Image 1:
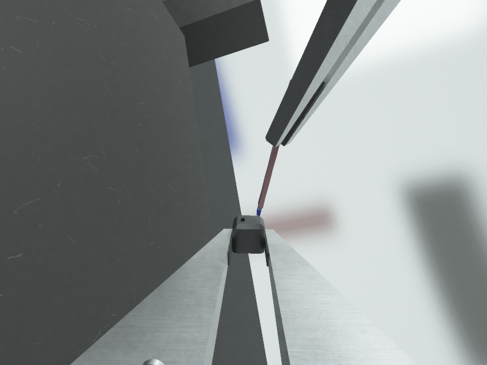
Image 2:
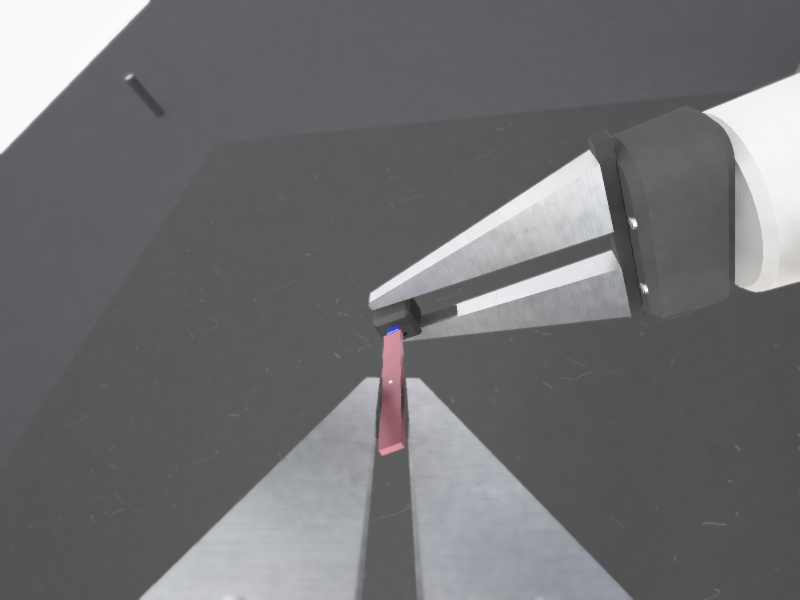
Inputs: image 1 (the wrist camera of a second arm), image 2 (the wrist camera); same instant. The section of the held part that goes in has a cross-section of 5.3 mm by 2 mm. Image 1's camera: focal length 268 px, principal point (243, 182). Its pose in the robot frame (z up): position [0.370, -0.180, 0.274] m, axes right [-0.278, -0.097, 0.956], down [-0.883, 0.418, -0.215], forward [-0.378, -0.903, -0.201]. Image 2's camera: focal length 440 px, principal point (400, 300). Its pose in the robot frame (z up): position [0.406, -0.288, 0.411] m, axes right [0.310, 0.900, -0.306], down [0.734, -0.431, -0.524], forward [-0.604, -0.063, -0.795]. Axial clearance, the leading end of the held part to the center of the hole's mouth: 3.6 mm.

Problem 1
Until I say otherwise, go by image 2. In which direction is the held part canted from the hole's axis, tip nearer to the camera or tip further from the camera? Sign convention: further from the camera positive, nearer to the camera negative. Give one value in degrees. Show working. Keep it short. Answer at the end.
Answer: If it were straight, the held part would be seen about 45° from end-on
It's seen about 31° from end-on
Its rear end leans 45 - 31 = 14° nearer to the camera, so its tip points further from the camera
So: +14

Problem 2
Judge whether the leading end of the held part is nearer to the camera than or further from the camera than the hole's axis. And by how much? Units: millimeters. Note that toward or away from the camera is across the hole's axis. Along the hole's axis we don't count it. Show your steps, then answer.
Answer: Image 2: tip at (393, 328), hole at (401, 334)
Image 1: tip at (258, 213), hole at (242, 219)
Let g be the gap along the axis, d the offset away from image 2's camera, and s the offset to the right in image 2
s ≈ -3.9 mm
In image 2 it looks -2.7 mm out along the axis: 0.72 g + 0.7 d + 0.01 s = -2.7
In image 1 it looks 8.5 mm across the axis (right is positive): -0.88 d - 0.48 s = 8.5
Solving: g = 3.6 mm, d = -7.5 mm
So: nearer, 7.5 mm

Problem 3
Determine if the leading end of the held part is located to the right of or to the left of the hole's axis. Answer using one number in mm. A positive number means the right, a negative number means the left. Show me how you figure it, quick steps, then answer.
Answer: Tip at (393, 328), hole at (401, 334)
Gap along the axis ≈ 3.6 mm
Pushed straight in, it lands at (393, 323)
Its miss has a component of 8.5 px to the left
Scale that way ≈ 2.17 px/mm
Offset = 8.5 / 2.17 = 3.9 mm
So: -3.9
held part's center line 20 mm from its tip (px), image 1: (266, 180)
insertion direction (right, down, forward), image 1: [-0.01, 0.98, 0.18]
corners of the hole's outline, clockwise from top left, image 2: (395, 335), (406, 331), (408, 334), (397, 338)
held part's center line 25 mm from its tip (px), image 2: (392, 360)
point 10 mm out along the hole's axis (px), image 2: (401, 350)
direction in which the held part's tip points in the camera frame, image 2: [0.00, -0.45, 0.89]
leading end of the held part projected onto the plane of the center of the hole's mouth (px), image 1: (258, 220)
